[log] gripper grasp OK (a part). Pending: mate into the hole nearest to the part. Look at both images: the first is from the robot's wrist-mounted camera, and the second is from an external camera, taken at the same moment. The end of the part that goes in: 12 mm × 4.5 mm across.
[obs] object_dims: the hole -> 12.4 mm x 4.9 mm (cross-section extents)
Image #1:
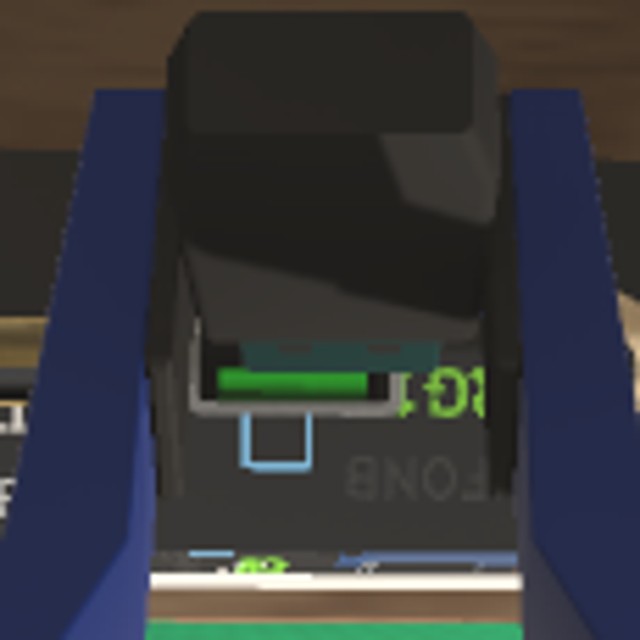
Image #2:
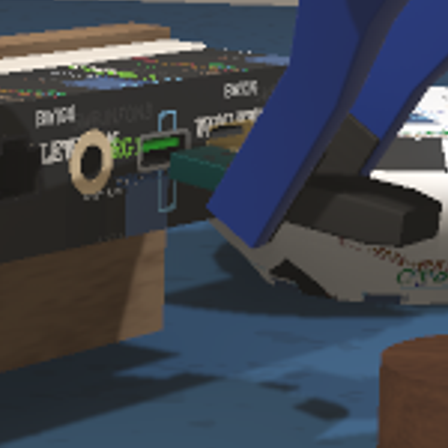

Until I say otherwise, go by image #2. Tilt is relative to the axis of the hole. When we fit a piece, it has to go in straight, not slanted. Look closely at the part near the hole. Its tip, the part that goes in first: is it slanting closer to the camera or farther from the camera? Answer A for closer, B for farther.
A

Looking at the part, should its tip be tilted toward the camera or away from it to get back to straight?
away

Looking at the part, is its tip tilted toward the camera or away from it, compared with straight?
toward

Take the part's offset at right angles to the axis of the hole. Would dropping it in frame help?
No

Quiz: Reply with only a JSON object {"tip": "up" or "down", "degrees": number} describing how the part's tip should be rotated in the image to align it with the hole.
{"tip": "down", "degrees": 6}

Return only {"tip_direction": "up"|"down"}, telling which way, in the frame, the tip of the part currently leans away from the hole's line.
{"tip_direction": "up"}

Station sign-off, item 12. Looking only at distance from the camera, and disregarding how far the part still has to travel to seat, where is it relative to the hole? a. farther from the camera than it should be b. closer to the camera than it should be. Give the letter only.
b

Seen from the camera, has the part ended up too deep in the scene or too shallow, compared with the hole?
Too shallow
